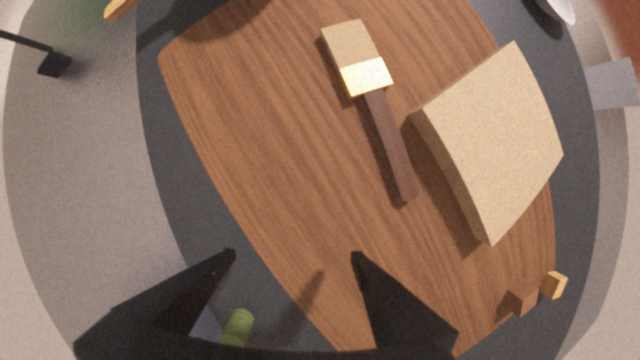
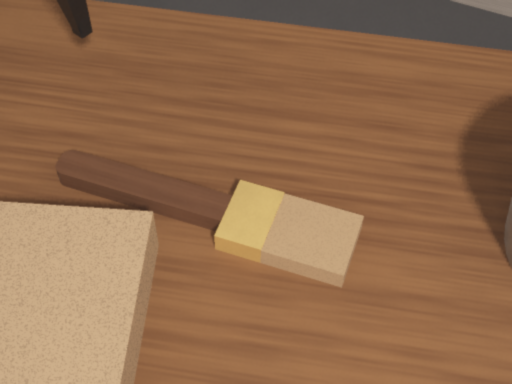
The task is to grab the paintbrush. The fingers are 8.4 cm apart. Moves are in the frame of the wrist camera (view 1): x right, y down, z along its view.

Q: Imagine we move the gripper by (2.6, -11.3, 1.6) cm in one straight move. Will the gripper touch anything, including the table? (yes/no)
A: no

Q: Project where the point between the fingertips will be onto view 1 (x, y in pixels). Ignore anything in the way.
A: (327, 105)

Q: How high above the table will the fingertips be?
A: 2.1 cm

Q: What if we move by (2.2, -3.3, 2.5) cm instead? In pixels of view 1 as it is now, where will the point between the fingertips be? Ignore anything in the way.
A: (322, 207)

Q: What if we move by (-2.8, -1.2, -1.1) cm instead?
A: (248, 243)

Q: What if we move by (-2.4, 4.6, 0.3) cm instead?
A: (264, 306)

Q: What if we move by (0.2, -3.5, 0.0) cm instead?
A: (293, 208)

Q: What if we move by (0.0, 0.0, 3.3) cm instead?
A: (296, 244)
